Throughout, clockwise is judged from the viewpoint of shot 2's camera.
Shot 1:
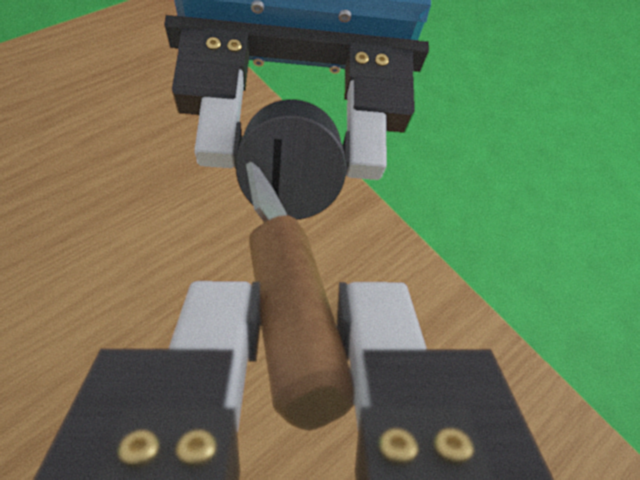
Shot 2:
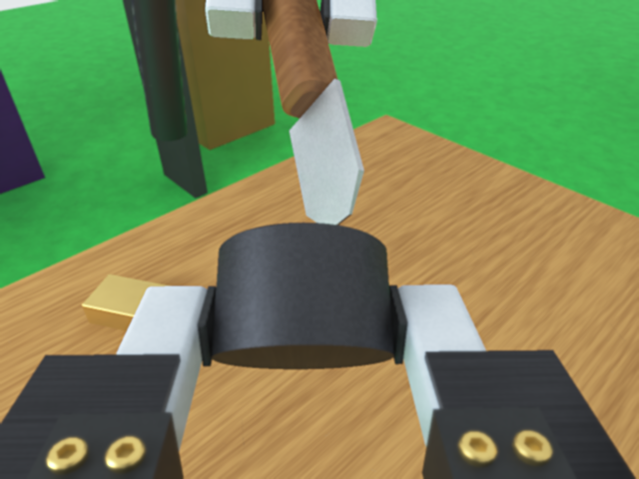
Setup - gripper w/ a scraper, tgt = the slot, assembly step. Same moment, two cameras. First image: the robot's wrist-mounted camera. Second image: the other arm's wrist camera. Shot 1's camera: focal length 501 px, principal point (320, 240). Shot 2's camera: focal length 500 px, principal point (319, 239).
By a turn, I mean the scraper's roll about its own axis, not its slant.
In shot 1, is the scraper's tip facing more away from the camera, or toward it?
away

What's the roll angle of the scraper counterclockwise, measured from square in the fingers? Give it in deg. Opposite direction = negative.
-29
